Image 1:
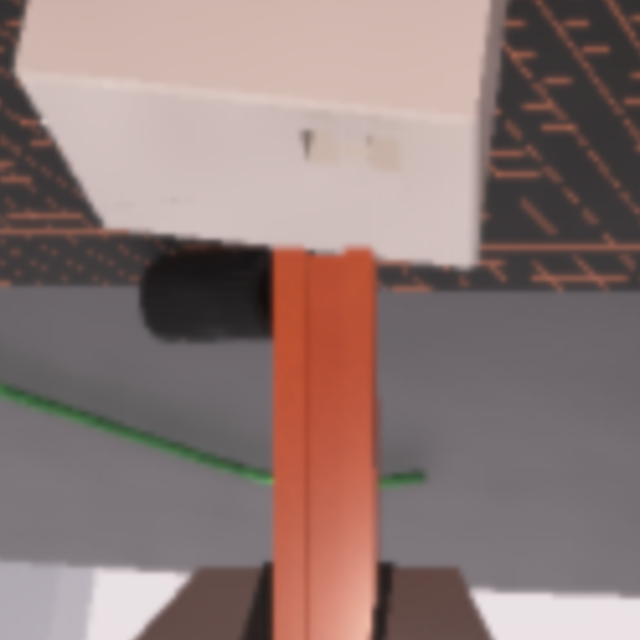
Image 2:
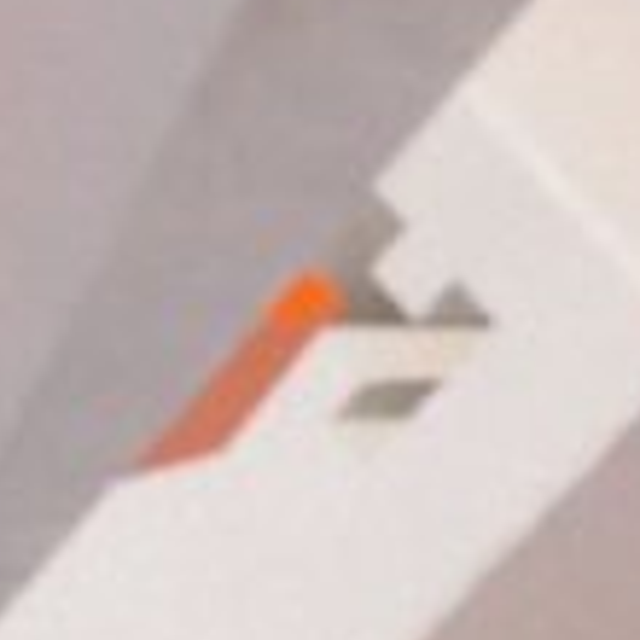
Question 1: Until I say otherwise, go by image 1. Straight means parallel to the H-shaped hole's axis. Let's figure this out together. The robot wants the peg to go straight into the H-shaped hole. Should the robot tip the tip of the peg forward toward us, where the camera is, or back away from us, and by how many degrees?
Back away from us, 4 degrees.

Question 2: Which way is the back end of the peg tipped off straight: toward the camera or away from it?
The back end is tipped away from the camera.

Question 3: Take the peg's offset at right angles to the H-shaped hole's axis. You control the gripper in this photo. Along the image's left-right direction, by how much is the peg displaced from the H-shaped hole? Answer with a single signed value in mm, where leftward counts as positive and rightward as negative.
+0.9 mm

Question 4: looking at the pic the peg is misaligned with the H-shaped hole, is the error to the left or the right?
to the left

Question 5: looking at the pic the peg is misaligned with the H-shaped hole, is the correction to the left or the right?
to the right

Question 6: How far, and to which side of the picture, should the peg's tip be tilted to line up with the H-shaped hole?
8° to the right

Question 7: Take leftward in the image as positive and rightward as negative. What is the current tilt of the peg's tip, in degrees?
8°

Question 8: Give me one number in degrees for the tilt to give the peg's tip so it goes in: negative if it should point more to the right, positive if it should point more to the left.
-8°
